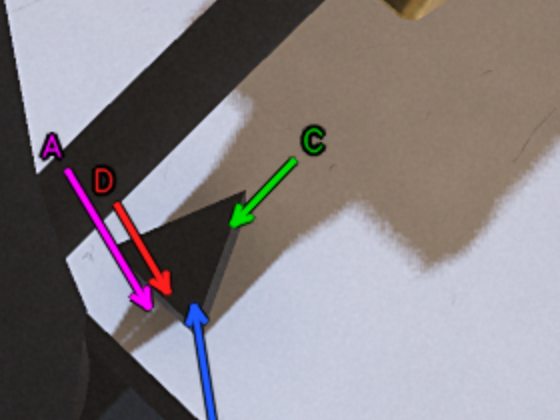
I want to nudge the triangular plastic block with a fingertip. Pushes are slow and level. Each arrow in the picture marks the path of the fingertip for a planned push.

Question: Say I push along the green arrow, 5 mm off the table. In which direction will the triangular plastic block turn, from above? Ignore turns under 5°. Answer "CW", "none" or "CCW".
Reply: none
